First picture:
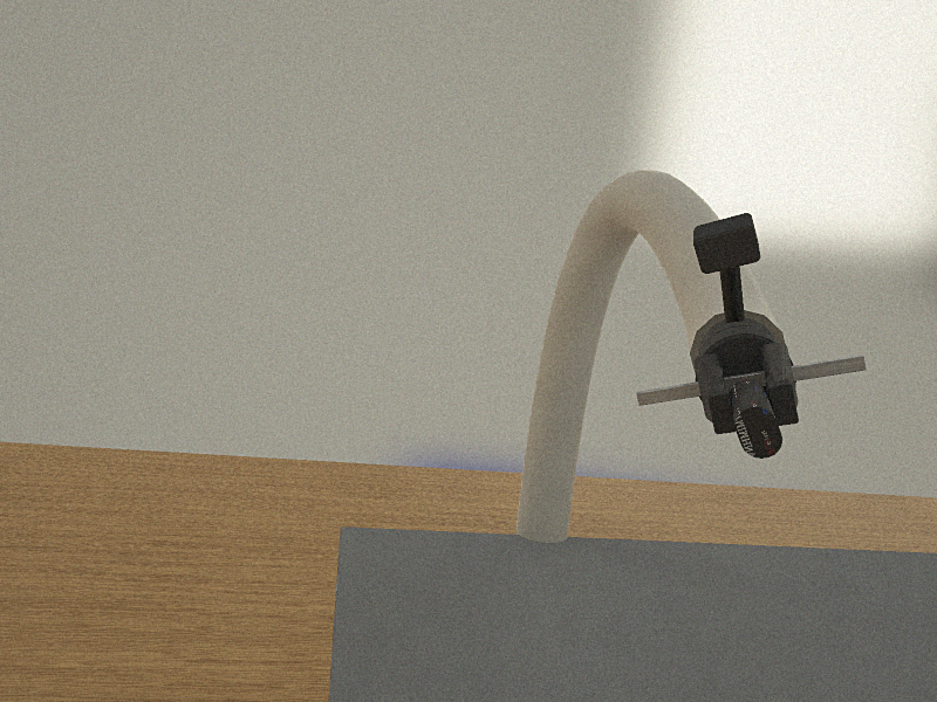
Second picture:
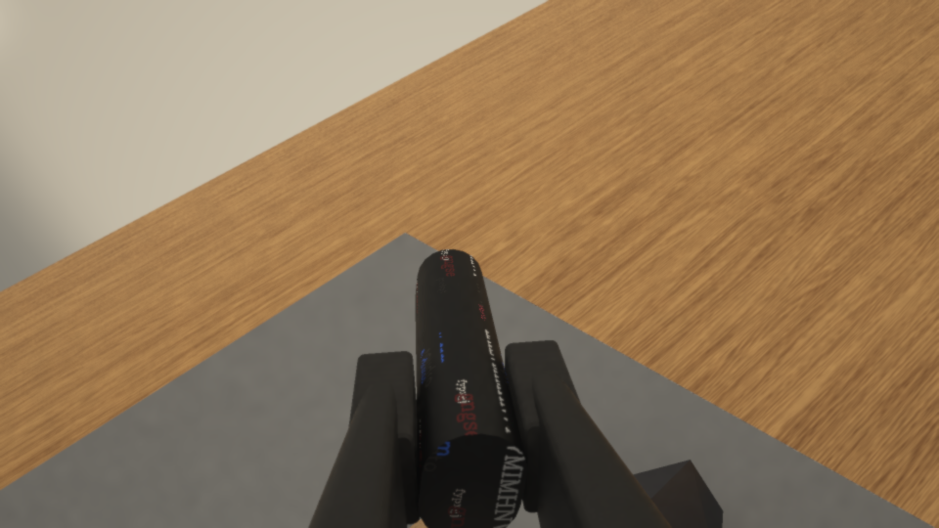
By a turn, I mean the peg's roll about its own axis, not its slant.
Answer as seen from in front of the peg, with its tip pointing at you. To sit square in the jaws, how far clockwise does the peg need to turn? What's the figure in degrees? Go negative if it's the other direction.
9
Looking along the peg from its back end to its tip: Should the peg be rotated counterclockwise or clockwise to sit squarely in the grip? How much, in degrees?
counterclockwise, 9°
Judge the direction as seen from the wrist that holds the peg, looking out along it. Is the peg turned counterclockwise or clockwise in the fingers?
clockwise
